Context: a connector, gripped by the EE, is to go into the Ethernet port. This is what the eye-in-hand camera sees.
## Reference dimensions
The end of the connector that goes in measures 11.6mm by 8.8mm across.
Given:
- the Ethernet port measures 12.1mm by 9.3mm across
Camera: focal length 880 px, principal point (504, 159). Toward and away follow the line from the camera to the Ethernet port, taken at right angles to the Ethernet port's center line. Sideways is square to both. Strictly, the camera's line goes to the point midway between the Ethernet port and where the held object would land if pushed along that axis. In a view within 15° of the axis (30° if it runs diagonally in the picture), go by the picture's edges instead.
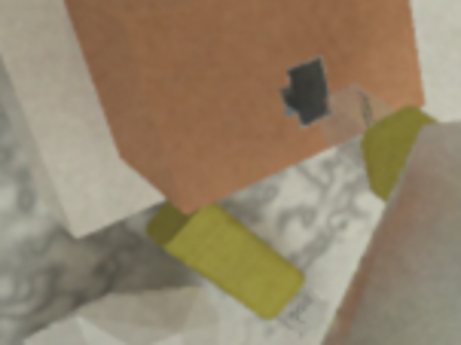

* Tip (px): (345, 114)
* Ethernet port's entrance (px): (311, 92)
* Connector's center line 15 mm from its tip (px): (393, 149)
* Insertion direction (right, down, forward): [-0.67, -0.32, 0.67]
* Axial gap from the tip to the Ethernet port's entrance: 10.7 mm
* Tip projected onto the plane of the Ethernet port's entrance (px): (315, 98)
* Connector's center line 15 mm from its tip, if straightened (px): (392, 140)
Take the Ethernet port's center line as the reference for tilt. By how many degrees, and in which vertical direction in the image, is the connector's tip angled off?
6° up
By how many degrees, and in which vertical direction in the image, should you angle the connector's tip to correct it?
6° down
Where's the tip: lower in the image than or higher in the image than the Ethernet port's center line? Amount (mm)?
Lower, 0.7 mm
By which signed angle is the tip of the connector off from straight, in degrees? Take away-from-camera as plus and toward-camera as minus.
-5°
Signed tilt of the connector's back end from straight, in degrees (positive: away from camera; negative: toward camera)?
+5°
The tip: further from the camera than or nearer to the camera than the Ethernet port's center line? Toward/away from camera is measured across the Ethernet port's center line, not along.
Further
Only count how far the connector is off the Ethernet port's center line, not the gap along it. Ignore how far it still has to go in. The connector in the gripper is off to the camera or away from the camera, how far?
Away from the camera, 1.5 mm.
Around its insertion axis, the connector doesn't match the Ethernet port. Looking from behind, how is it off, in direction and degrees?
Counter-clockwise by 6°
